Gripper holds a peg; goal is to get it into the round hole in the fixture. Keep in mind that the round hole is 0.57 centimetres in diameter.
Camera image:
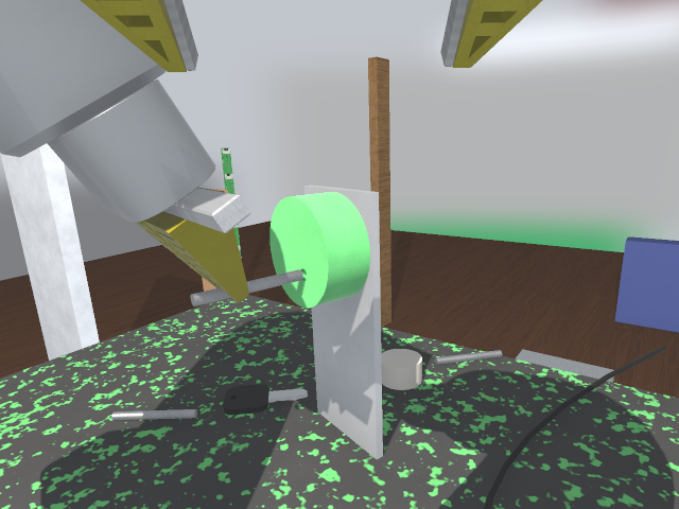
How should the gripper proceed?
It's lined up and straight, so push it straight in.
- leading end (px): (300, 275)
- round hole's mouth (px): (303, 274)
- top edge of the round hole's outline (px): (302, 268)
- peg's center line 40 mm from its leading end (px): (213, 295)
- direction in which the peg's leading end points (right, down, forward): [0.80, -0.20, 0.56]
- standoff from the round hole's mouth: 2 mm
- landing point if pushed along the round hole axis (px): (303, 274)
